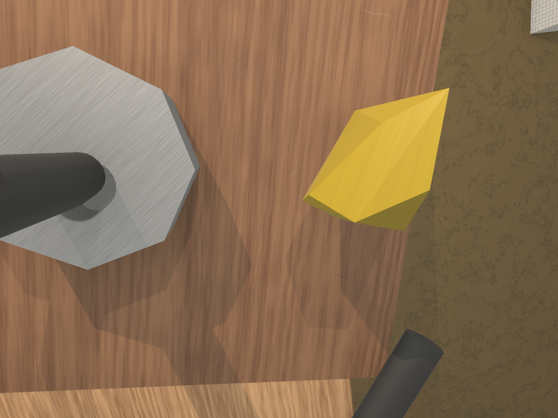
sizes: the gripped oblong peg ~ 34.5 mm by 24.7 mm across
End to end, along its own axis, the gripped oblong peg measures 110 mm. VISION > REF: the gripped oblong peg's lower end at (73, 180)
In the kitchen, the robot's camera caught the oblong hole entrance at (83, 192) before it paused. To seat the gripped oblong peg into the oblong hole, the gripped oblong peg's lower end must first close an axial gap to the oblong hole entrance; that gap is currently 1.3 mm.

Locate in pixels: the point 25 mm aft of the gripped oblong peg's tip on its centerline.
(48, 186)
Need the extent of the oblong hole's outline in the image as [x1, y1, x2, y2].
[50, 162, 114, 221]
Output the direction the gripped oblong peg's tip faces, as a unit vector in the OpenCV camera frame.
[-0.17, -0.19, 0.97]
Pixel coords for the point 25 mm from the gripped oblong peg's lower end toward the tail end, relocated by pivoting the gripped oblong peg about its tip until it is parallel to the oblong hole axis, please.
(48, 186)
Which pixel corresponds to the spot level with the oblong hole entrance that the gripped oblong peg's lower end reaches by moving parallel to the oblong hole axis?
(74, 180)
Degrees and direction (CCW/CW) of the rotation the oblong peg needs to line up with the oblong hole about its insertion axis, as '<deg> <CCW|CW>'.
7 CCW
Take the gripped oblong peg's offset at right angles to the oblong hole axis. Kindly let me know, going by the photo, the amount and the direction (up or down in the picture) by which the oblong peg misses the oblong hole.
Up, 7.1 mm
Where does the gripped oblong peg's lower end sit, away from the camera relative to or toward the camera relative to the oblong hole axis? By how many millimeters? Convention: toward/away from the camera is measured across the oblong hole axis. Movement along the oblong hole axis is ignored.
away, 1.7 mm
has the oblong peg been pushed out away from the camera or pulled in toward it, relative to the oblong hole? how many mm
pushed out away from the camera, 1.7 mm
